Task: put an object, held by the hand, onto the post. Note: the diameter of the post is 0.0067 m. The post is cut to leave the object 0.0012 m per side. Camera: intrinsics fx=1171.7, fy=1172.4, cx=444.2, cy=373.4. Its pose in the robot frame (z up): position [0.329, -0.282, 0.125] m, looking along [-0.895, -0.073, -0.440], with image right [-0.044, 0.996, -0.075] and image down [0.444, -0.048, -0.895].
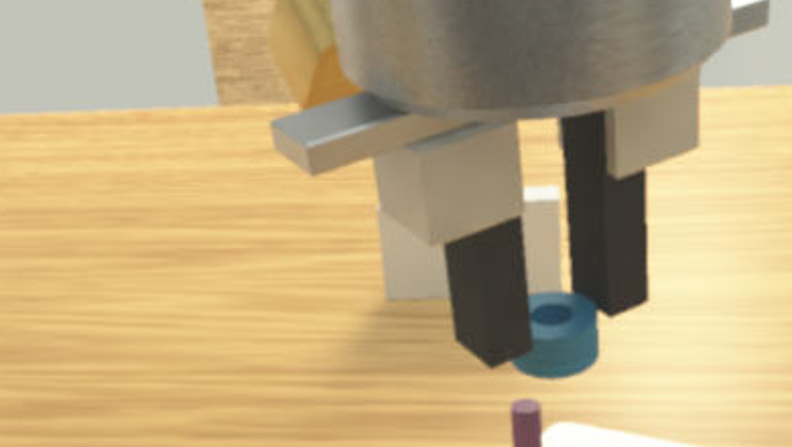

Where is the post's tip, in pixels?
[525, 405]
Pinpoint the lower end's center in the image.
[554, 354]
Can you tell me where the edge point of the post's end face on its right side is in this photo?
[541, 405]
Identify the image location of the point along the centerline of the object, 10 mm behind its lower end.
[551, 315]
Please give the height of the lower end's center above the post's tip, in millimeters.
12 mm
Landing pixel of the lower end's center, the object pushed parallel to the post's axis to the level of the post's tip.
[556, 402]
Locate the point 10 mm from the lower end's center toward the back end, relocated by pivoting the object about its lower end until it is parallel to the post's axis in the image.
[553, 312]
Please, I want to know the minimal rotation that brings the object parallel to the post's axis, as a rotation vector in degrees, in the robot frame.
[-2, -8, 0]
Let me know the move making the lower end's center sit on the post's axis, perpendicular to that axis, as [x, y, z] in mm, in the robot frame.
[0.9, -6.8, 0.0]
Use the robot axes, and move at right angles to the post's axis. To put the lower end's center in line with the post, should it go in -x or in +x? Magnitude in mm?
+x, 1 mm
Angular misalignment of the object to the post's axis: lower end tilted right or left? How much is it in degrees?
Right, 2°
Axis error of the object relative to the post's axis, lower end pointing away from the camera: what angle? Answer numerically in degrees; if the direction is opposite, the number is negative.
8
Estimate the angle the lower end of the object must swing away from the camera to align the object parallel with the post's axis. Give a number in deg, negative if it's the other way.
-8
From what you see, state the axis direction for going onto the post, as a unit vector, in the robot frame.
[0.00, 0.00, -1.00]
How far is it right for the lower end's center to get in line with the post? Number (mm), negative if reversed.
-7
